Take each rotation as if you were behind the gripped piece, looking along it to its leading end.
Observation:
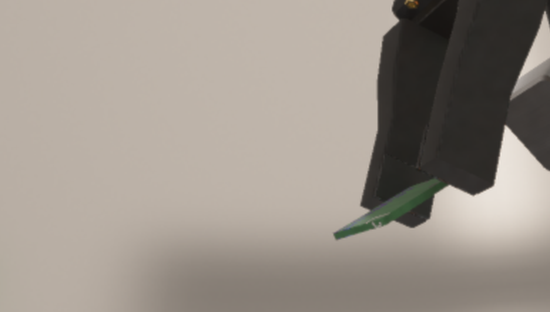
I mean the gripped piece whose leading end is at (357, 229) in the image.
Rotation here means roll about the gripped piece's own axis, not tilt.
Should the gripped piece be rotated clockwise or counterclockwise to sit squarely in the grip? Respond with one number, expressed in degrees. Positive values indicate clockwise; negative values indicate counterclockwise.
7
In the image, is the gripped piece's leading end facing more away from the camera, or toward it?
Toward
